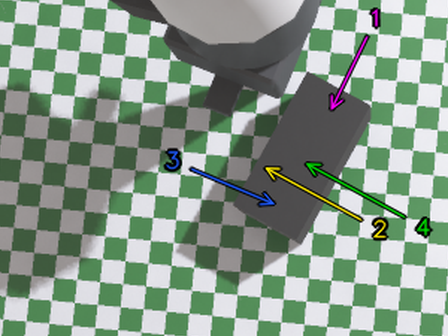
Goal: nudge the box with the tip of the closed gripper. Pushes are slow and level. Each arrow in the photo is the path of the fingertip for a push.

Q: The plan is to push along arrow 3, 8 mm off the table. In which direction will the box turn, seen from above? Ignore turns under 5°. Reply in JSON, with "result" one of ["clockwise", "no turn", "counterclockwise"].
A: {"result": "counterclockwise"}
